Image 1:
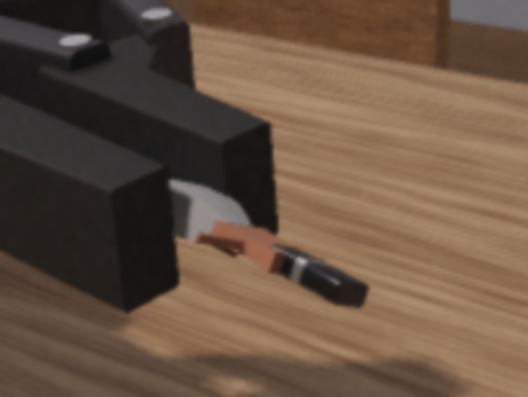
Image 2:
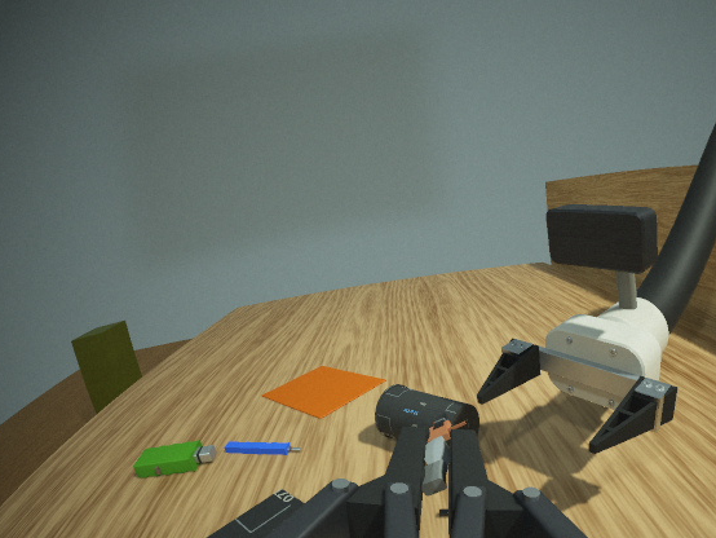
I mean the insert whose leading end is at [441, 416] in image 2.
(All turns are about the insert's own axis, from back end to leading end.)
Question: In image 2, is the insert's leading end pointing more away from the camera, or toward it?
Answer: away
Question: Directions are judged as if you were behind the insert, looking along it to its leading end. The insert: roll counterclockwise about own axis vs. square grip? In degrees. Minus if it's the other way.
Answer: 30
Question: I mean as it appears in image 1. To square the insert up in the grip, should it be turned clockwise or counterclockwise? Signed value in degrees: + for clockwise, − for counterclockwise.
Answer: -30
